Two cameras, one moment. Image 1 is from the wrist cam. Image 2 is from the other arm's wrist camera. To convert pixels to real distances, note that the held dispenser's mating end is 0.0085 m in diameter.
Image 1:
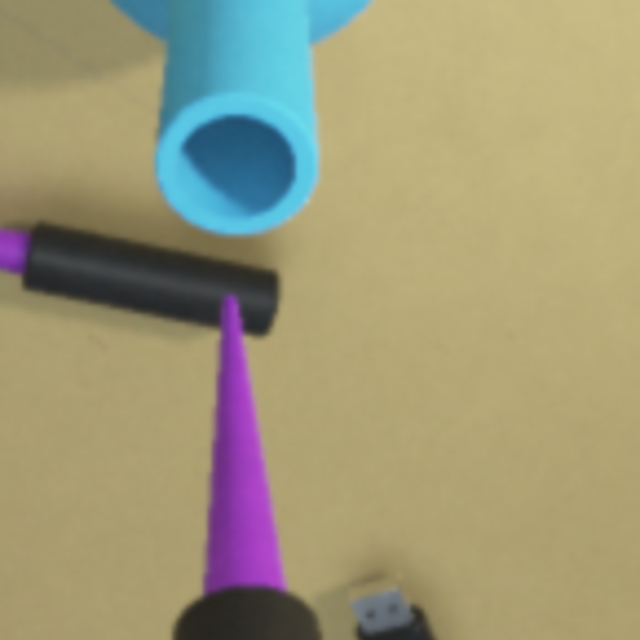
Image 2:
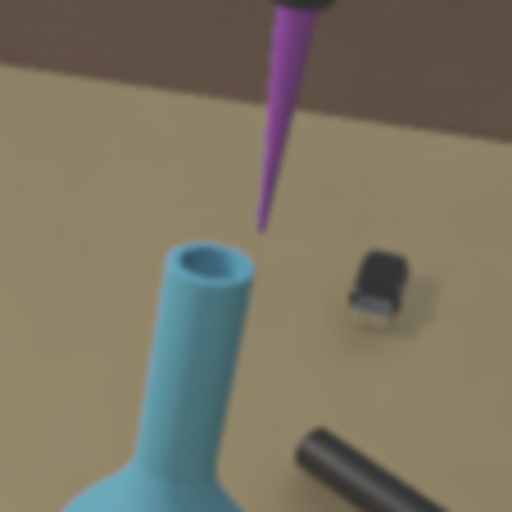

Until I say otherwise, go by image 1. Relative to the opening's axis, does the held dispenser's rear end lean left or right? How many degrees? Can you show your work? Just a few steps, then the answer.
Tip at [229, 301]
30 mm back along its center line: [238, 478]
If it were straight, that would be at [225, 472]
The difference has a component of 13.0 px right
At about 9.77 px/mm, that's 13.0 / 9.77 = 1.3 mm
Its rear end leans asin(1.3 / 30) = 2° that way, so its tip points left
Answer: right, 2°

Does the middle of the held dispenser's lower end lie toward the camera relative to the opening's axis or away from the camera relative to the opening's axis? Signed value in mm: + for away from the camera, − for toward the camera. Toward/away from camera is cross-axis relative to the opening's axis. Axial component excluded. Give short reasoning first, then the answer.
Image 1: tip at [229, 301], opening at [236, 167]
Image 2: tip at [260, 232], opening at [211, 262]
Let g be the gap along the axis, d the offset away from image 1's camera, and s the offset to the right in image 1
s ≈ -0.5 mm
In image 1 it looks 15.7 mm out along the axis: 0.51 g + 0.86 d = 15.7
In image 2 it looks 8.0 mm out along the axis: 0.89 g + 0.41 d + 0.23 s = 8.0
Solving: g = 1.0 mm, d = 17.7 mm
Answer: +17.7

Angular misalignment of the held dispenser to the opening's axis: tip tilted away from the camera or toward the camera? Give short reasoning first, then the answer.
If it were straight, the held dispenser would be seen about 36° from end-on
It's seen about 37° from end-on
Its rear end leans 37 - 36 = 1° away from the camera, so its tip points toward the camera
Answer: toward
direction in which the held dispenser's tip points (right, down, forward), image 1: [-0.05, -0.60, 0.80]
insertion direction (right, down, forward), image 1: [-0.01, -0.58, 0.81]
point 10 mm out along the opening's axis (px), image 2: [219, 220]
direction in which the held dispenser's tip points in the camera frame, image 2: [-0.04, 0.85, 0.53]
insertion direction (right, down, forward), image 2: [-0.06, 0.82, 0.57]
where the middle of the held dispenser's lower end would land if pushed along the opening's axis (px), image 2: [260, 237]
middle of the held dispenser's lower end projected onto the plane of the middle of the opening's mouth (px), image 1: [229, 296]
